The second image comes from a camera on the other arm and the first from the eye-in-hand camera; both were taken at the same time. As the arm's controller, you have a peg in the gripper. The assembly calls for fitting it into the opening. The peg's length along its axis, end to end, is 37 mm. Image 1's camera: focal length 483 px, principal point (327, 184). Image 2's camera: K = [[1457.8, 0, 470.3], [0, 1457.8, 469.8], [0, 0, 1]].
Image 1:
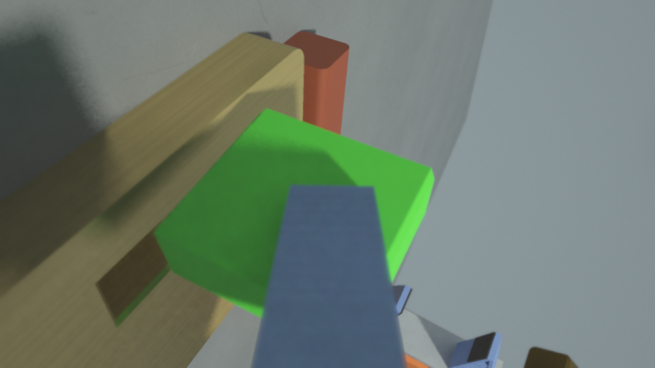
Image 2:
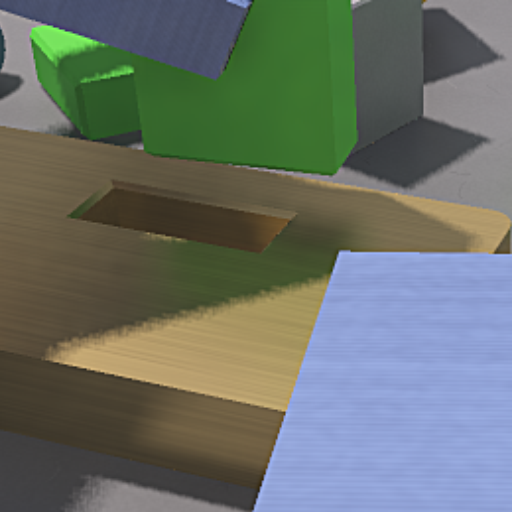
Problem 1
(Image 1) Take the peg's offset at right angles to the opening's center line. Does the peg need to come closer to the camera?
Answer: No.
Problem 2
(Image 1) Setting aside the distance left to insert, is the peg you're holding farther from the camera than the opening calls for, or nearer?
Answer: Nearer
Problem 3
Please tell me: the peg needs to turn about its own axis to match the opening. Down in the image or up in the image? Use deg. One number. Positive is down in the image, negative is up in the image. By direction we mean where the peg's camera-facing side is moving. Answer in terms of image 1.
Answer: -7
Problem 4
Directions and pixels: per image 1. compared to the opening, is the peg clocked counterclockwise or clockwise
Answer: counterclockwise
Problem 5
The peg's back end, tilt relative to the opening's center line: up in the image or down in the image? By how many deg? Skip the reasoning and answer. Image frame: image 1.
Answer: 0°
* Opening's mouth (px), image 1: (173, 239)
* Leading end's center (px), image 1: (216, 183)
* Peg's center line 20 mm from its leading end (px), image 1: (308, 223)
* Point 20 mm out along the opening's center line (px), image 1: (256, 279)
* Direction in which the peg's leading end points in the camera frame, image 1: [-0.89, -0.35, 0.29]
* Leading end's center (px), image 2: (252, 153)
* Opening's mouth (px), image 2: (182, 214)
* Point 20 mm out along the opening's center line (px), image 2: (168, 104)
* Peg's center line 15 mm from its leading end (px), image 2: (244, 70)
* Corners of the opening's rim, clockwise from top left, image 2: (74, 215), (112, 182), (290, 214), (257, 249)
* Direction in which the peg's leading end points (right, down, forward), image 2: [-0.01, 0.79, 0.62]
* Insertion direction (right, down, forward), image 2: [-0.01, 0.79, 0.62]
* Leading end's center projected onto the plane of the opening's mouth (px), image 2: (255, 188)
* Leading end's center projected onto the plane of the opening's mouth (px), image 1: (188, 171)
